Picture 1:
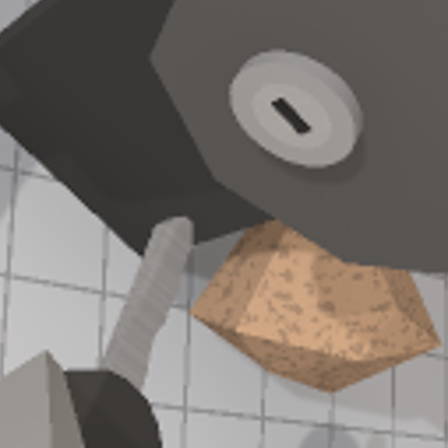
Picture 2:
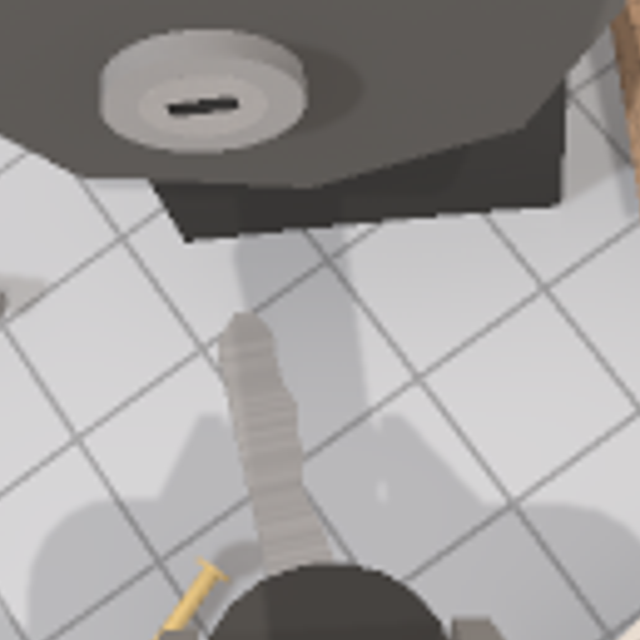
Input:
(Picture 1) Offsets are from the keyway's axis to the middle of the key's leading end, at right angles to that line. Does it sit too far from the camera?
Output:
Yes.
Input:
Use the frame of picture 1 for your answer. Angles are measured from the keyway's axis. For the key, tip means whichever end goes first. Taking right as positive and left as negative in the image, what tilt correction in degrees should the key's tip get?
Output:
10°
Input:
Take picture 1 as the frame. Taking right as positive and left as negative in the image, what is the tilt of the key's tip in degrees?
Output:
-10°
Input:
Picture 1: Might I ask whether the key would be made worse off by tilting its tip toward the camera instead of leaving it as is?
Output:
Yes
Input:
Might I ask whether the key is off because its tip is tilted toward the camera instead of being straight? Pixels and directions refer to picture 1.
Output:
Yes
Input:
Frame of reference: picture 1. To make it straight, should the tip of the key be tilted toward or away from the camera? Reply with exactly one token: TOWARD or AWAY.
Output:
AWAY
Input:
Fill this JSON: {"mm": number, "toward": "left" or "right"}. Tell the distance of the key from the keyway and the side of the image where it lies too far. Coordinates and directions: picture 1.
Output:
{"mm": 5.8, "toward": "left"}
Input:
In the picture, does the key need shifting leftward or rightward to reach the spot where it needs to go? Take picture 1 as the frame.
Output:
It needs shifting rightward.
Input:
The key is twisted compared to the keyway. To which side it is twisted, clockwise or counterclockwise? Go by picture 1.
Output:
Clockwise
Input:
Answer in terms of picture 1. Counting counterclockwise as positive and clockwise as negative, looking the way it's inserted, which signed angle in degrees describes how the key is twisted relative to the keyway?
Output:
-12°
